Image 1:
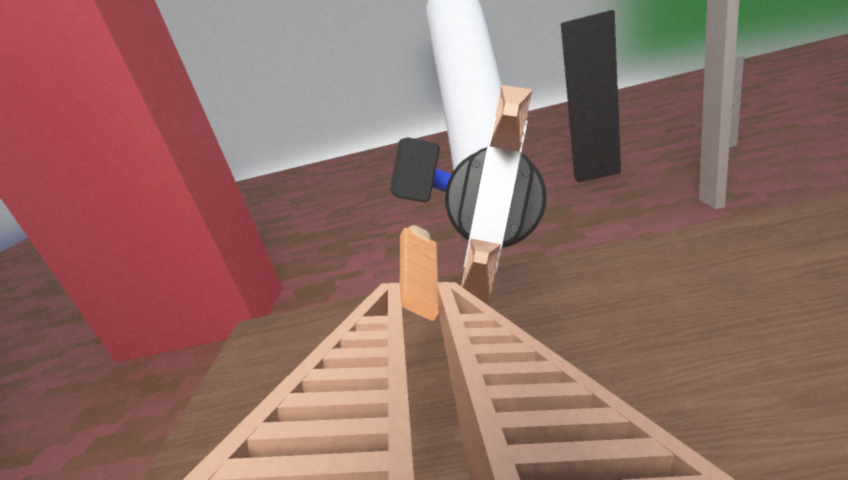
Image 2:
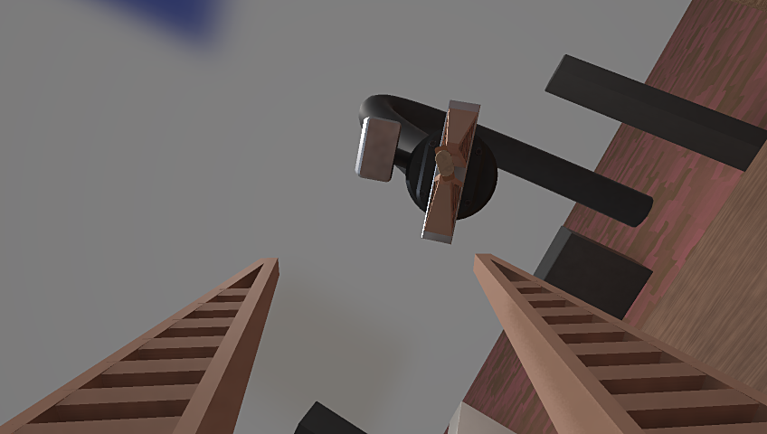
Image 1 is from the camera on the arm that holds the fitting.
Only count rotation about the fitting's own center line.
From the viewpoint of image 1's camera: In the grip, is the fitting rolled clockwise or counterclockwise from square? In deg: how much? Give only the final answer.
clockwise, 27°

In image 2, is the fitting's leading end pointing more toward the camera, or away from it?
toward

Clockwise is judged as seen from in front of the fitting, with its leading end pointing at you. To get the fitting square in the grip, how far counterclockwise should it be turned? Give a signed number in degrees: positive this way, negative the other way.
-27
